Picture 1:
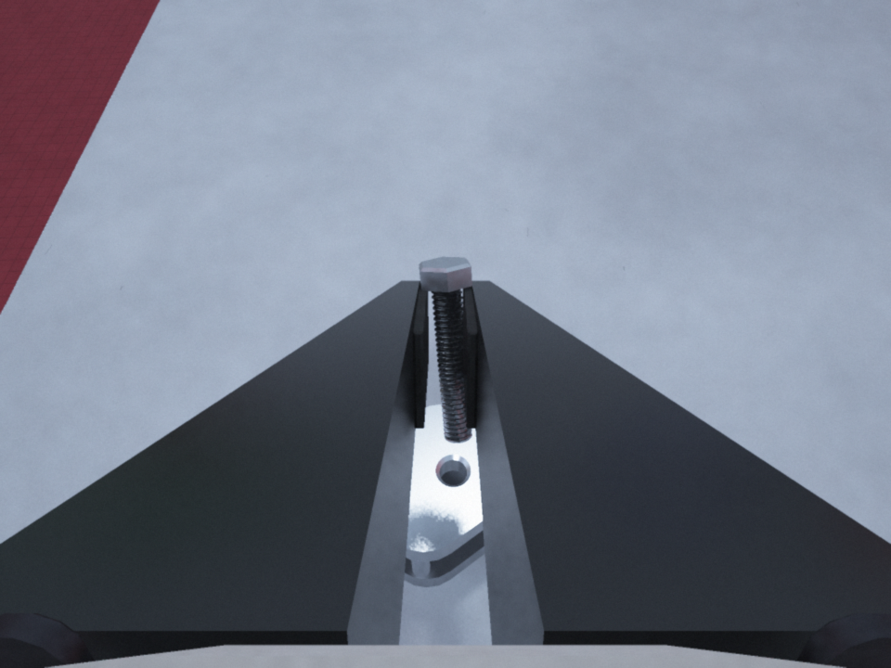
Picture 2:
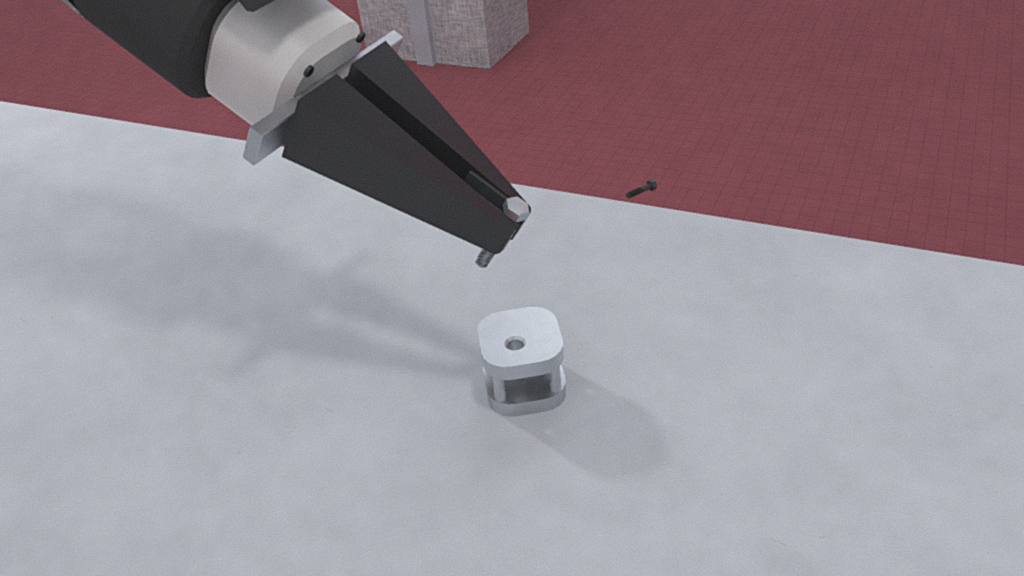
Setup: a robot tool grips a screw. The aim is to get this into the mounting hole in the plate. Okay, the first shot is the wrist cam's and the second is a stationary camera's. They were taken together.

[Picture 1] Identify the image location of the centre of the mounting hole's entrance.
[453, 470]
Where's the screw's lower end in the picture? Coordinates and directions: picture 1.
[458, 436]
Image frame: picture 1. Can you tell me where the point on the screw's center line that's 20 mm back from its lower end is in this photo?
[451, 346]
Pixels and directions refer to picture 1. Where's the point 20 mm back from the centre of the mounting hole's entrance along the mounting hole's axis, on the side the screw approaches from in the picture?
[454, 434]
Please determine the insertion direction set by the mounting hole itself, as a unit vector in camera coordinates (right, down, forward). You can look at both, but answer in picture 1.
[0.00, 0.61, 0.79]
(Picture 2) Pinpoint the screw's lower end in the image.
[481, 263]
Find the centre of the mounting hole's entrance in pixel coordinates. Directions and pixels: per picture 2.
[515, 343]
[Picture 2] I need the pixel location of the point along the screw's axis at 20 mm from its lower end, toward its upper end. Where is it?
[500, 232]
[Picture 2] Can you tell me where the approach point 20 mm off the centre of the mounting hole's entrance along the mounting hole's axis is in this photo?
[511, 308]
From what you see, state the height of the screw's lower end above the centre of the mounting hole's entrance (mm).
41
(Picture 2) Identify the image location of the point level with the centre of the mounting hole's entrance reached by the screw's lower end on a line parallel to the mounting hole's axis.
[490, 337]
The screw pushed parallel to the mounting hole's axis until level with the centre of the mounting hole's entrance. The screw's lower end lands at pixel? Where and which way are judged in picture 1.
[455, 513]
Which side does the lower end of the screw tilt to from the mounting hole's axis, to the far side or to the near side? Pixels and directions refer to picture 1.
near side
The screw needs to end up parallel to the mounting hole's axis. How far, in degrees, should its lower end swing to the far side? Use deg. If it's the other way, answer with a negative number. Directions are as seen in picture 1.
31.6
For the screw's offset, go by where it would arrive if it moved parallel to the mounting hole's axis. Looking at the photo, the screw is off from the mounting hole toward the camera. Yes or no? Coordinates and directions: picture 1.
Yes
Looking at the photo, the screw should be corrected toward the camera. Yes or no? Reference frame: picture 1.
No
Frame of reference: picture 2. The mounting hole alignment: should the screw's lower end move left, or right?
right
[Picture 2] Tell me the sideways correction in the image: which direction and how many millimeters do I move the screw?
Right, 10 mm
